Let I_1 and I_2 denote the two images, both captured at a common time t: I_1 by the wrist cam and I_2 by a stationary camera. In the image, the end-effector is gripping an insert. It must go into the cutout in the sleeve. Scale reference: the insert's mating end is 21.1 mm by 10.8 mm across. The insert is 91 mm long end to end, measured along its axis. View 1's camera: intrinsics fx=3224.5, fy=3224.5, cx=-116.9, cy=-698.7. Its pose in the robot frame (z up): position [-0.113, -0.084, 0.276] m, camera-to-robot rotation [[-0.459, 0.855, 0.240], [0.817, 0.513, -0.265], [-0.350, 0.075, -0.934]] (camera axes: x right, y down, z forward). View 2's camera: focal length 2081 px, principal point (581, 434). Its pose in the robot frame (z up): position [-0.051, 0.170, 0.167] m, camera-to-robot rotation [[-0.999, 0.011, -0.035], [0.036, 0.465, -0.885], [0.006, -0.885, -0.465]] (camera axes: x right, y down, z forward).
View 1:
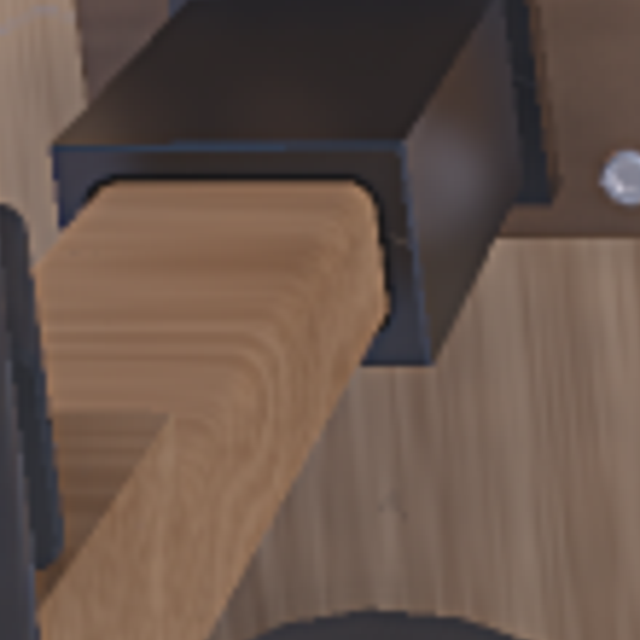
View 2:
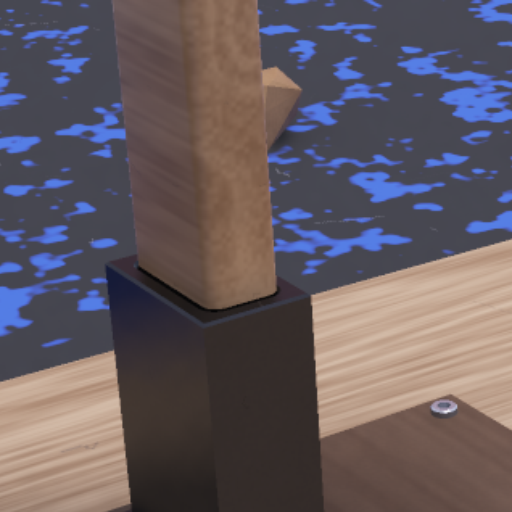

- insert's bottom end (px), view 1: (236, 256)
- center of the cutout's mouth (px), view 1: (235, 256)
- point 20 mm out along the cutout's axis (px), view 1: (161, 361)
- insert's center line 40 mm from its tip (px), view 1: (73, 489)
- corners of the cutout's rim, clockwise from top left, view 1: (85, 181), (372, 178), (391, 333), (103, 330)
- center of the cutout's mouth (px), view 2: (206, 277)
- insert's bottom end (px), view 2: (206, 276)
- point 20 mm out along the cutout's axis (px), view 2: (194, 135)
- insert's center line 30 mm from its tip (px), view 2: (188, 60)
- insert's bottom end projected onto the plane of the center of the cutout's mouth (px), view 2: (206, 277)
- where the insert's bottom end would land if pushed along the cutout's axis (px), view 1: (237, 256)
